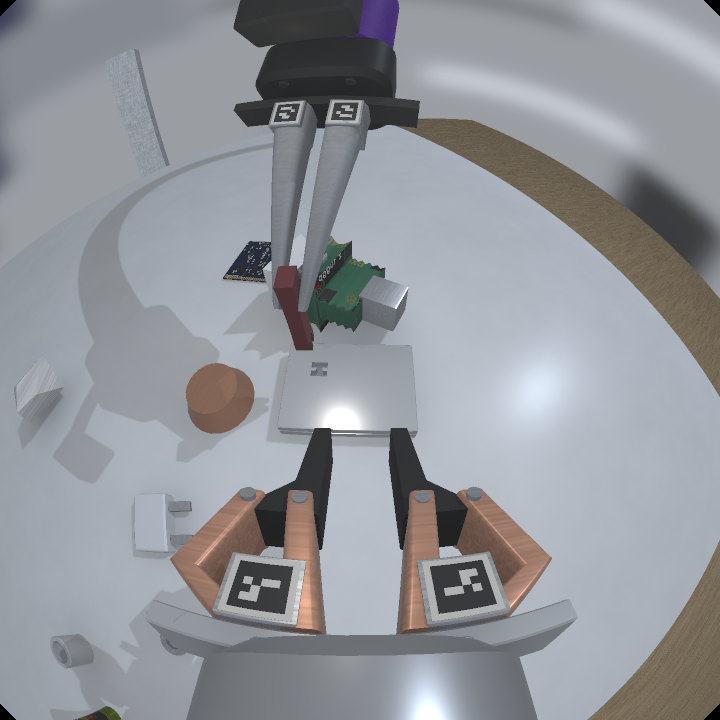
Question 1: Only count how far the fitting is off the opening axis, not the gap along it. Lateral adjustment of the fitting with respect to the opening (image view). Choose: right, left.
Right

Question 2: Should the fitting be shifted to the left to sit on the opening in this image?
No

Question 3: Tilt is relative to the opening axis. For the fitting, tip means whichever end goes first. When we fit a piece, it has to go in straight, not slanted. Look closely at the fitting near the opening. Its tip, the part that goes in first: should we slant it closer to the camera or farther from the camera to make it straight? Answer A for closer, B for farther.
A

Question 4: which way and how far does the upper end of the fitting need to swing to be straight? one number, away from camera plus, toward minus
+7°

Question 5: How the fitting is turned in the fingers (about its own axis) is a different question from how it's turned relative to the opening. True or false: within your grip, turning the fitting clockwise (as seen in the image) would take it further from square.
False

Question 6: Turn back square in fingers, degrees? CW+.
+9°

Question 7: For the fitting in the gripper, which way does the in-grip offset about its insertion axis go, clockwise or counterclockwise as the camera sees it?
counterclockwise

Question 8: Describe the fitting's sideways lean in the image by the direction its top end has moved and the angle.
Left, 2°

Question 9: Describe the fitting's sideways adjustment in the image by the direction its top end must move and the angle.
Right, 2°
